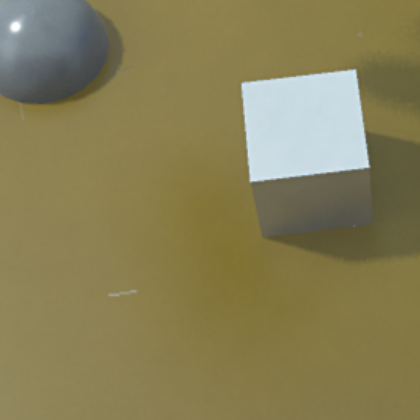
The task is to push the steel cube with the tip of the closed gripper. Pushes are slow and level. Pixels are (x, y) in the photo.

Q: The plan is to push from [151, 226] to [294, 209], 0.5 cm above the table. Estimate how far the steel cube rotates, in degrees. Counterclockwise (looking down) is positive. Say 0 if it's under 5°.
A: 34
